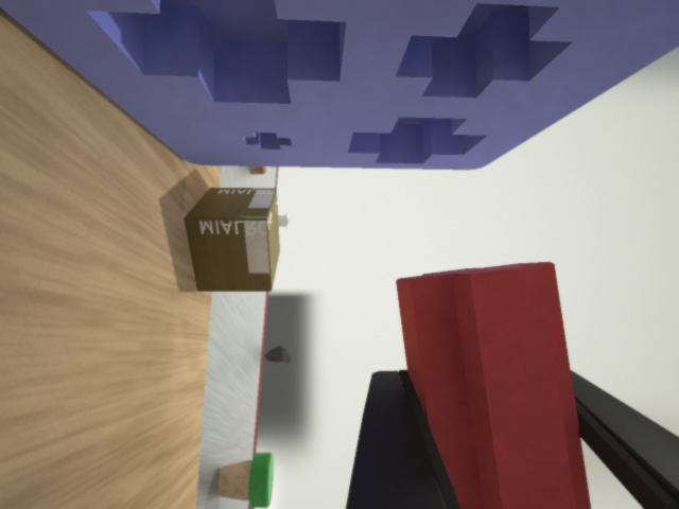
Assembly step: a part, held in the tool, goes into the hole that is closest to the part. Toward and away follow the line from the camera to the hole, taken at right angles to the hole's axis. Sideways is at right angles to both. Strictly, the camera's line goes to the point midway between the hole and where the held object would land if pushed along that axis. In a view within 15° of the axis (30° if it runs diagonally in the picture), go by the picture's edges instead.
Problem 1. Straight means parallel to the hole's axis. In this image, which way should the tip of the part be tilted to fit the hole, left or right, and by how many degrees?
Right, 7 degrees

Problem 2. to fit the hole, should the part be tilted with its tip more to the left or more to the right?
right

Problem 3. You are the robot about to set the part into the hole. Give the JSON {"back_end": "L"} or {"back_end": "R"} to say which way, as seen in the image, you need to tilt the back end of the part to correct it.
{"back_end": "L"}

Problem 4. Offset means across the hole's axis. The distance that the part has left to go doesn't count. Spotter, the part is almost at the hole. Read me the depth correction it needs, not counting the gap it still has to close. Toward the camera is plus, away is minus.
+5.5 mm

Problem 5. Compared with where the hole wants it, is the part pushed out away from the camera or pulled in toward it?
Pushed out

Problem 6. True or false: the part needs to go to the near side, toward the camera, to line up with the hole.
True

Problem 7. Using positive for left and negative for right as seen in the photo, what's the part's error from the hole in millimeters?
+2.4 mm

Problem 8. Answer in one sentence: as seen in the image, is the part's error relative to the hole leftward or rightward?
Its error is leftward.
